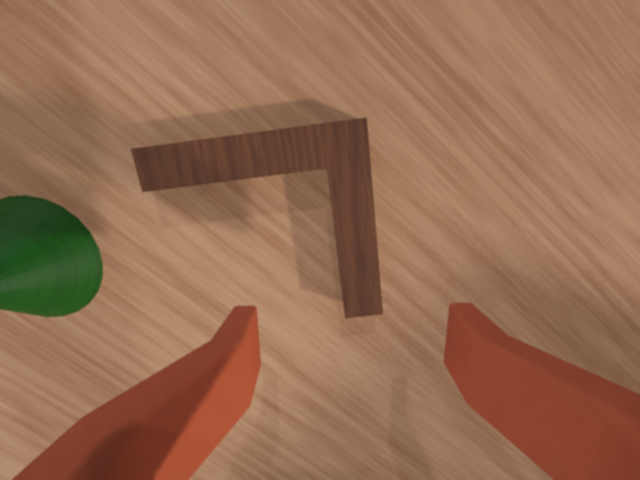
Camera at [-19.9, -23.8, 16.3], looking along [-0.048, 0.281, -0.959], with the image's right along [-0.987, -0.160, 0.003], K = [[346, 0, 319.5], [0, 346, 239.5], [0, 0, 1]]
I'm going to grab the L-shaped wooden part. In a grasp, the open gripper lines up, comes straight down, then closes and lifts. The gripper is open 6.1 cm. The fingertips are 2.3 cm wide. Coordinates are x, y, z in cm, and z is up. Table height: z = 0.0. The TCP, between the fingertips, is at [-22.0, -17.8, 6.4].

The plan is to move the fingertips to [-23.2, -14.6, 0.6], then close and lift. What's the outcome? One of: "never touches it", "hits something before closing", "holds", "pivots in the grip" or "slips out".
never touches it

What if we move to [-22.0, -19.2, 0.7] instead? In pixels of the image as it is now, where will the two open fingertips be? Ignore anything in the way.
[282, 246] and [411, 244]

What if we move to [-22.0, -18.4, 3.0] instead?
[273, 281] and [421, 279]

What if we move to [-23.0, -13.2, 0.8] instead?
[287, 357] and [404, 356]

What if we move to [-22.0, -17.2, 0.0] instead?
[278, 278] and [398, 276]

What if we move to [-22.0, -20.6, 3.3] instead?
[280, 230] and [437, 227]

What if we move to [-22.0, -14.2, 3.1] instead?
[262, 365] and [398, 363]

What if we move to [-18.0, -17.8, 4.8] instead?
[157, 298] and [324, 295]

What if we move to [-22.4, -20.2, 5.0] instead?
[285, 256] and [462, 253]
